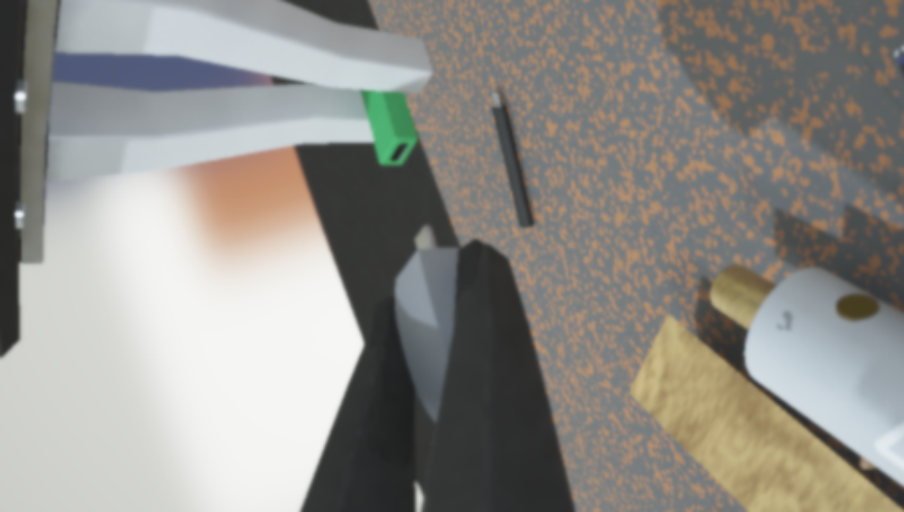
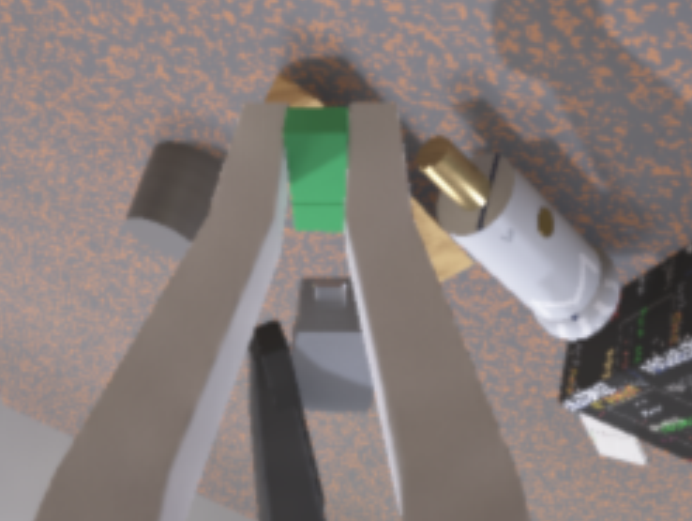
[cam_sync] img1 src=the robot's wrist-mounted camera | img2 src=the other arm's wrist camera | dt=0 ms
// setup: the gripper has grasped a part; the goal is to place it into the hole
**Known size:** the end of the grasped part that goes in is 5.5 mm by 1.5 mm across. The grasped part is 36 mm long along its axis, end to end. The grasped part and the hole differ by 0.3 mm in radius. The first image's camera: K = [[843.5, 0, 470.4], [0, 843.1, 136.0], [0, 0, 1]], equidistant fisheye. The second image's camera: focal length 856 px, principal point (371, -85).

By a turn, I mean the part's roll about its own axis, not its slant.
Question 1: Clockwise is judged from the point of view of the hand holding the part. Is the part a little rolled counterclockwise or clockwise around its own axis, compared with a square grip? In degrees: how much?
counterclockwise, 23°
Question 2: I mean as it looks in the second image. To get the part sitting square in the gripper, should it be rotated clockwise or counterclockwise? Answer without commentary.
counterclockwise
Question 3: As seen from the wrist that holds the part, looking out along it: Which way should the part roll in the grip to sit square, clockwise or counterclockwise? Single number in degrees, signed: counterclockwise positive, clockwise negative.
-23
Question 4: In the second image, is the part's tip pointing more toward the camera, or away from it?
toward
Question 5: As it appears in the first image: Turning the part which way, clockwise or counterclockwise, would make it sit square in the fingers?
clockwise
